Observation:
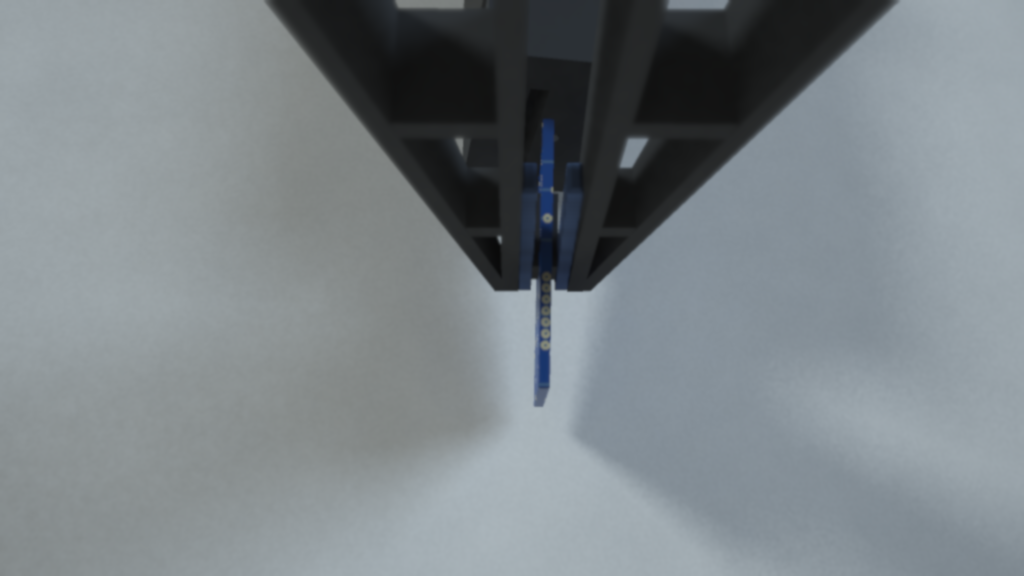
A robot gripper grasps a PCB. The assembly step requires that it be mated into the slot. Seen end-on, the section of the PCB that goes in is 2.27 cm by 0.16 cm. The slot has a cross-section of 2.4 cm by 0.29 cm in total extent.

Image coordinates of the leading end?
(545, 150)
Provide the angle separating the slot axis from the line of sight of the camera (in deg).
57
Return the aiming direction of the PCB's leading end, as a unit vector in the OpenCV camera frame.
[0.03, -0.97, 0.25]
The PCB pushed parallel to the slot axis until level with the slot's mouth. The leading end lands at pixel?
(545, 136)
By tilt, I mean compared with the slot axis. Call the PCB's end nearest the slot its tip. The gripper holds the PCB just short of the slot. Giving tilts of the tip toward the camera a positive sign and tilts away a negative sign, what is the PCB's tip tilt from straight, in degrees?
+8°
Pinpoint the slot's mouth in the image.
(526, 134)
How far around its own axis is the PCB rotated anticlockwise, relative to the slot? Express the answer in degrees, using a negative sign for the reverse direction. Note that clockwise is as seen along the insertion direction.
9
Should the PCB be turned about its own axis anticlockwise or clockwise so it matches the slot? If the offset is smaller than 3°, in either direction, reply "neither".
Clockwise
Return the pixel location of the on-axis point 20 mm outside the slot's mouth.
(527, 247)
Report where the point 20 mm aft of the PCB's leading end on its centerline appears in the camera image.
(543, 271)
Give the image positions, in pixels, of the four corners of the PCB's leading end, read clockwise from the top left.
(543, 118), (553, 118), (547, 177), (538, 177)
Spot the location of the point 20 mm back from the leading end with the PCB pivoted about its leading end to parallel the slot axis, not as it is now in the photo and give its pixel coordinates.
(547, 265)
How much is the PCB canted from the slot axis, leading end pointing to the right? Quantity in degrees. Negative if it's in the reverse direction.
2
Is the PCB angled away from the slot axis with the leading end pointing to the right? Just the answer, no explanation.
Yes
